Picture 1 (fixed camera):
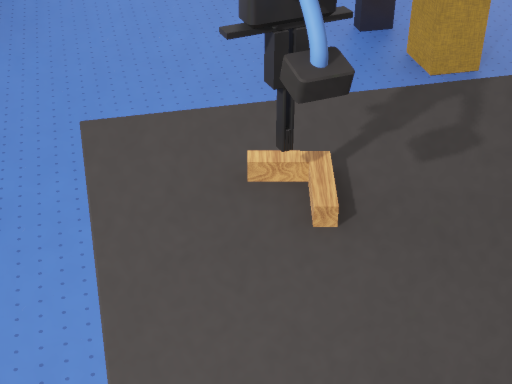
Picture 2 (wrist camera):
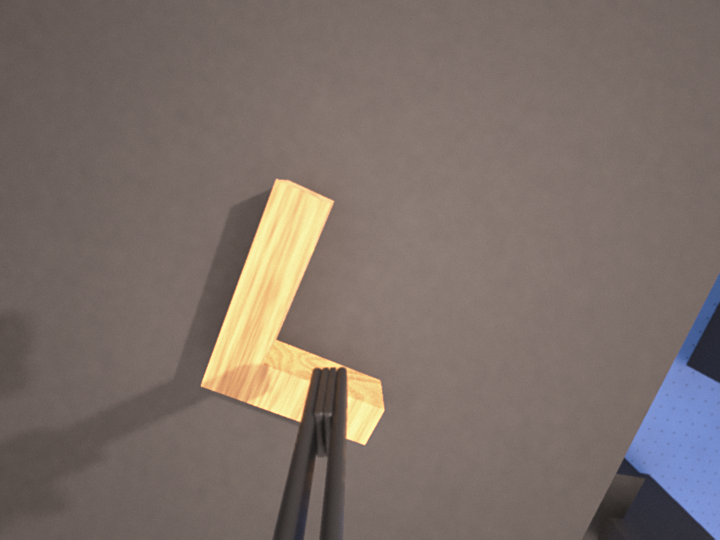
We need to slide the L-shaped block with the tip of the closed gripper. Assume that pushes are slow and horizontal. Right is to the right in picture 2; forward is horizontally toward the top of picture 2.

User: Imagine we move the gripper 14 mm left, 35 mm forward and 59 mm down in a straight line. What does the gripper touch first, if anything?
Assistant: The L-shaped block
